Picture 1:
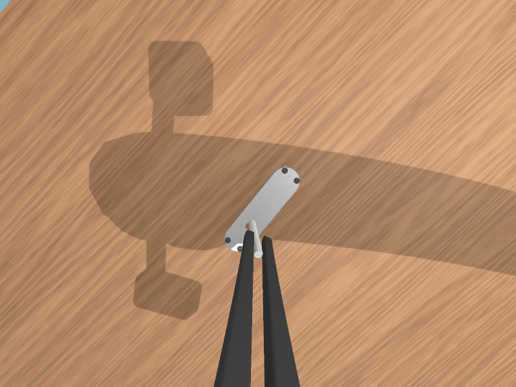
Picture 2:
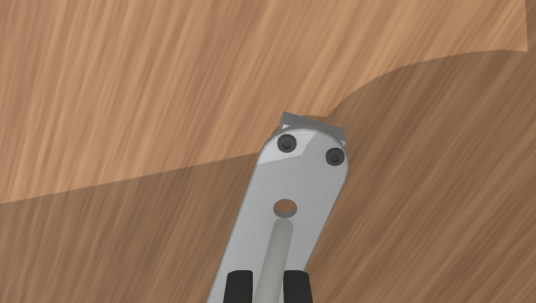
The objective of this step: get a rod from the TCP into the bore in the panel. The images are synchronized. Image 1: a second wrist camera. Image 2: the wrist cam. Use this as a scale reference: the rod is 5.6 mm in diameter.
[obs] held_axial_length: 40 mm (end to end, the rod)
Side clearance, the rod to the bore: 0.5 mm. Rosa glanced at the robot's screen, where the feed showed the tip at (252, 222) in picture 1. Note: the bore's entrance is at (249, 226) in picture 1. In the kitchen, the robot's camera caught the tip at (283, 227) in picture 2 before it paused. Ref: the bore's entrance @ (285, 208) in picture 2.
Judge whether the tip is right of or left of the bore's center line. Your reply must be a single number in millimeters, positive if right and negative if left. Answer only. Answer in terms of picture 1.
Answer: 3

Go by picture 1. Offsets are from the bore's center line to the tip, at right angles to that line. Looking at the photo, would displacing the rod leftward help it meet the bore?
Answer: Yes

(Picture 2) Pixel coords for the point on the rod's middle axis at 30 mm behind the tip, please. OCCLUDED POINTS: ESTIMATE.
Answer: (268, 289)

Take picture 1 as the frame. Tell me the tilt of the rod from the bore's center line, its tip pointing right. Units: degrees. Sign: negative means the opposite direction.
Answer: -1.0

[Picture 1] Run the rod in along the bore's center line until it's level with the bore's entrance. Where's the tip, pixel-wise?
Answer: (251, 221)

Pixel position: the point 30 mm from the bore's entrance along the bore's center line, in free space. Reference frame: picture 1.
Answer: (251, 240)

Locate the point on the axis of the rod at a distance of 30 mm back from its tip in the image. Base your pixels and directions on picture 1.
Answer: (256, 245)

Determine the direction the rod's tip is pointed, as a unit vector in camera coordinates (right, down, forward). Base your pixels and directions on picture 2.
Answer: [0.14, -0.35, 0.93]

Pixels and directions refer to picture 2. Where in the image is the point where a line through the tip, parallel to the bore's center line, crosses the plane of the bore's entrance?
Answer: (283, 221)

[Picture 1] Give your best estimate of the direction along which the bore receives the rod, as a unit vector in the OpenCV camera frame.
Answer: [-0.09, -0.17, 0.98]

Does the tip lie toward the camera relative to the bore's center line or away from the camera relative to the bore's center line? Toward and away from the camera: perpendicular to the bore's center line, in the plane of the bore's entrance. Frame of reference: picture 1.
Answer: Toward

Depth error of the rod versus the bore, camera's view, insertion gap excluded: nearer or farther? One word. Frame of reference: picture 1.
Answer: nearer

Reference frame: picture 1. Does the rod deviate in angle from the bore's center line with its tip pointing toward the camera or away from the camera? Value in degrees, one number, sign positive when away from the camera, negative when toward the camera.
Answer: -12.4

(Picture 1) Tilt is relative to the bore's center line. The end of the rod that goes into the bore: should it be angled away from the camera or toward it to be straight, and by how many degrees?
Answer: Away from the camera, 12.4°

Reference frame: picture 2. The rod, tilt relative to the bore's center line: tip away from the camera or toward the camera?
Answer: Away
